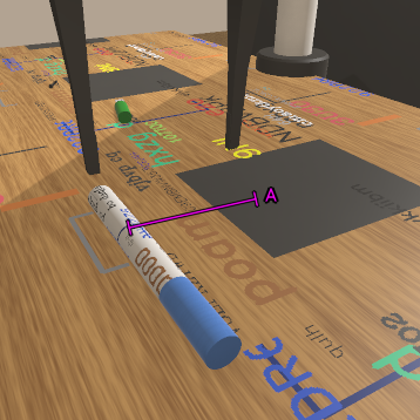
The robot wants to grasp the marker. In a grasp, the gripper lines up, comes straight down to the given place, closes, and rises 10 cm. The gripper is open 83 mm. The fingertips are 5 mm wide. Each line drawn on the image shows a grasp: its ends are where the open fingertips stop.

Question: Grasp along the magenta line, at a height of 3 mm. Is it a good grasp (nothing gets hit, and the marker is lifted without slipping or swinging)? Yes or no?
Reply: No
